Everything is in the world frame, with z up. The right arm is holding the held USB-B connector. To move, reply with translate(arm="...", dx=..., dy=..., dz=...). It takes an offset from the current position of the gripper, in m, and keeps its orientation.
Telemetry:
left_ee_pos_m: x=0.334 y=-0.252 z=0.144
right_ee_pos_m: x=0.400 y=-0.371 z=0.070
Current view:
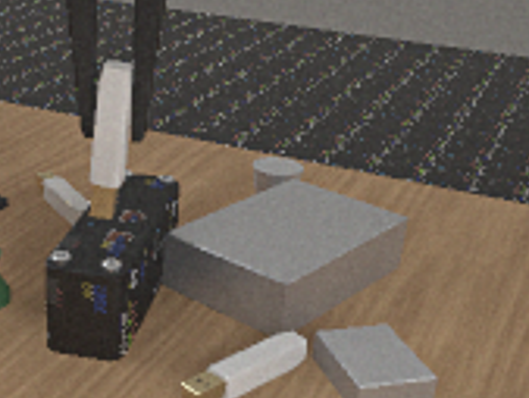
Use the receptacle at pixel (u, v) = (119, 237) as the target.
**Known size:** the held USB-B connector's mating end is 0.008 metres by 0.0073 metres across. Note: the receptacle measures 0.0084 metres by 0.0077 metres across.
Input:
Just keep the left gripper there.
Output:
translate(arm="left", dx=0.000, dy=0.000, dz=0.000)
